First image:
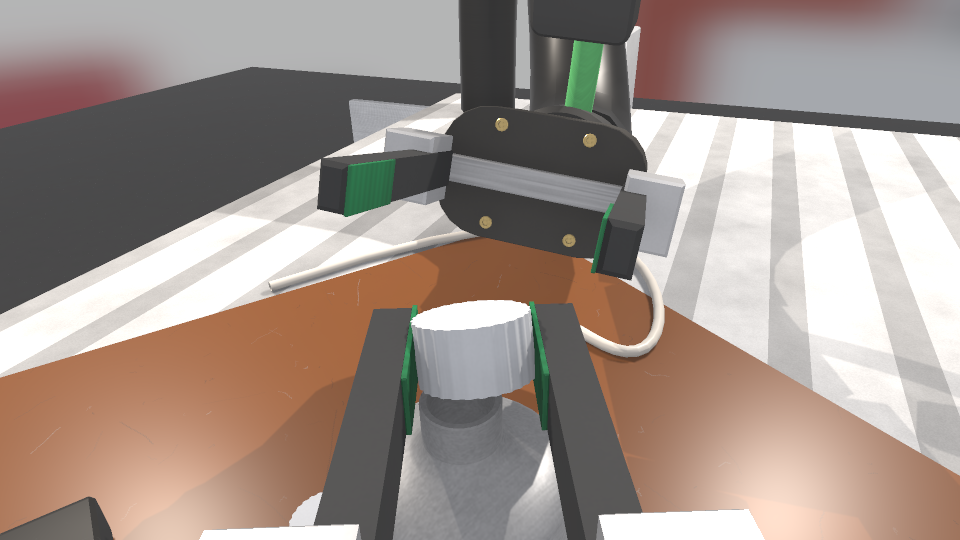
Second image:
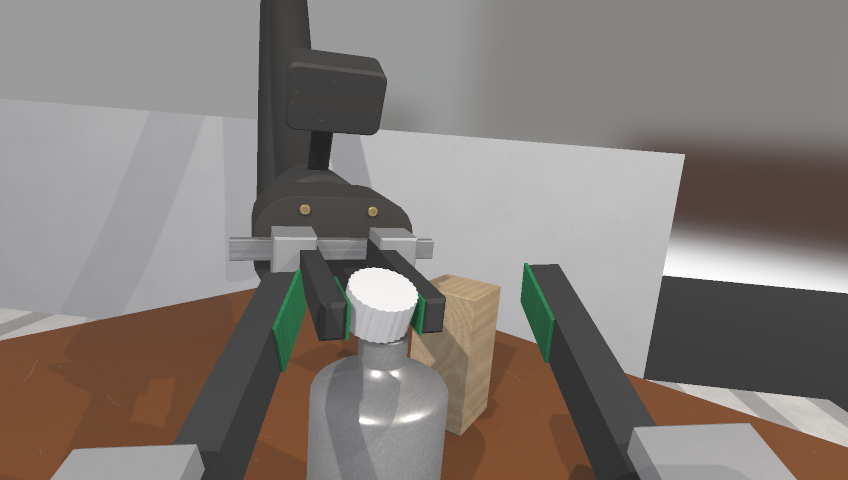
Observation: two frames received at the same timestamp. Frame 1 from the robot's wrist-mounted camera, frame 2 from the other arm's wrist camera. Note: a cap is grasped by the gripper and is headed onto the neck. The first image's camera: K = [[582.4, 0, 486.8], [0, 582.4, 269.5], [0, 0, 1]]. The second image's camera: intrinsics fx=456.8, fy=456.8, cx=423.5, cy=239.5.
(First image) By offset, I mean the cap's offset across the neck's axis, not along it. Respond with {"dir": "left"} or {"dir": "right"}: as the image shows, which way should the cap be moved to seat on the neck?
{"dir": "left"}

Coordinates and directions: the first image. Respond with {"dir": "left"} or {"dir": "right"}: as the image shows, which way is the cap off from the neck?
{"dir": "right"}

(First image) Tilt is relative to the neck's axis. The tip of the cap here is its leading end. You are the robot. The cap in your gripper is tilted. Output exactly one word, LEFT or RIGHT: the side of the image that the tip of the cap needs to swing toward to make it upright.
LEFT

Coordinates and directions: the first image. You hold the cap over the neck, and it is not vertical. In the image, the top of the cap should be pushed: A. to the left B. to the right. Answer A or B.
B

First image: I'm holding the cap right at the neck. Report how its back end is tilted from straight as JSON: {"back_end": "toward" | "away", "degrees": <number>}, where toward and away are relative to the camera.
{"back_end": "away", "degrees": 20.5}

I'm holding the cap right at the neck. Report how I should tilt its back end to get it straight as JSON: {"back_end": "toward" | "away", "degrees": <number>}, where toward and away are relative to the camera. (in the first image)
{"back_end": "toward", "degrees": 20.5}

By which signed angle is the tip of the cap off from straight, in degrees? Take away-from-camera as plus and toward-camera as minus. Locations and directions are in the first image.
-20.5°
